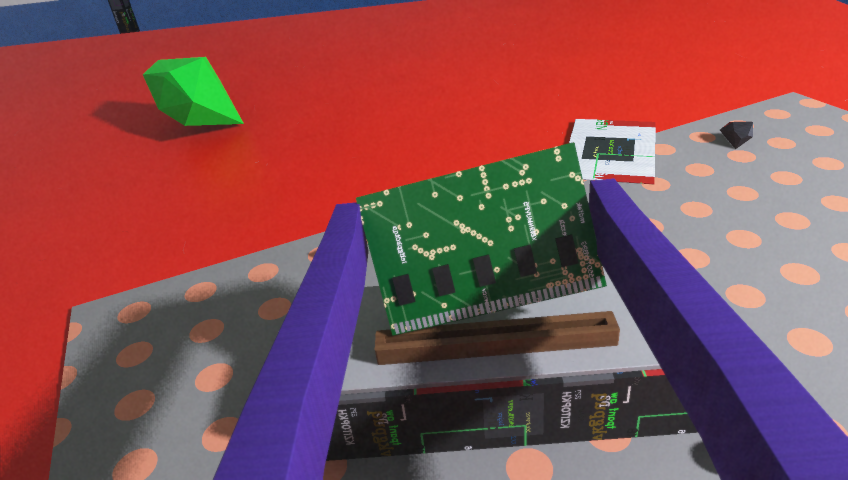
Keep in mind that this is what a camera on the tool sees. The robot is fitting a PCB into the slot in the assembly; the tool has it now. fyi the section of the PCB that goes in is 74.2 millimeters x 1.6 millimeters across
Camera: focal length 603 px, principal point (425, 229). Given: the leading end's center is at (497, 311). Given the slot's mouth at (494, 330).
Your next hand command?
Swing the PCB's top 11° right and 26° to the near side, pivoting on its leading end. Move the PCB 1.3 mm left and 3.0 mm to the near side. Then push it straight in.
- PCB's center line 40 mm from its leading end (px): (469, 197)
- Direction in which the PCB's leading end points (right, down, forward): [0.25, 0.96, 0.11]
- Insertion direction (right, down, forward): [0.09, 0.83, 0.55]
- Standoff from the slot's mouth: 6.2 mm
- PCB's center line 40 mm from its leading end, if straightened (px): (494, 211)
